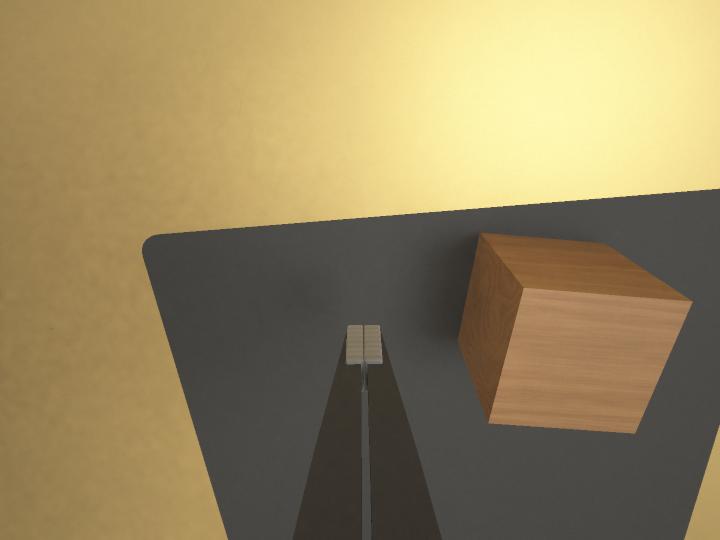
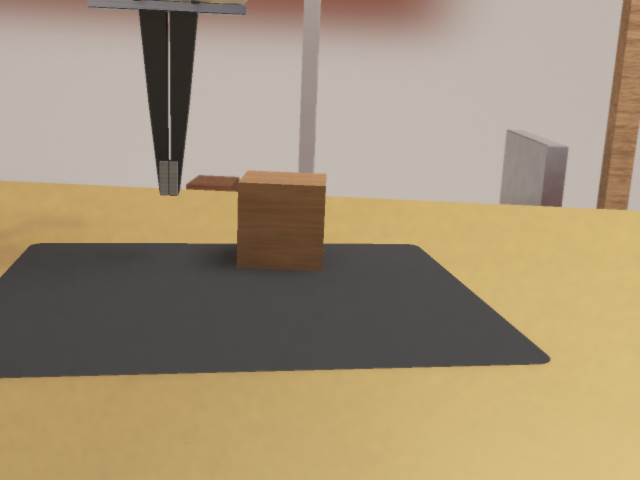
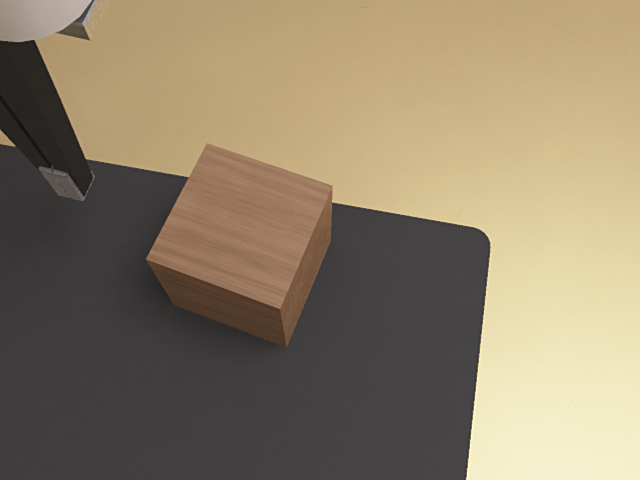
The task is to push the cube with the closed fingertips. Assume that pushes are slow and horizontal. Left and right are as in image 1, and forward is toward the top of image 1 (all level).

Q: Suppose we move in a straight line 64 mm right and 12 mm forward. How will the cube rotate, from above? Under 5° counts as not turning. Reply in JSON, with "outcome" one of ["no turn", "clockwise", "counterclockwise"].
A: {"outcome": "clockwise"}

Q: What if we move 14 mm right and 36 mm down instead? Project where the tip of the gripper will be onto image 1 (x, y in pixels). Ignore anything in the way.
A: [395, 294]

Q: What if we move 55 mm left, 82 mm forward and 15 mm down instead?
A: [190, 92]
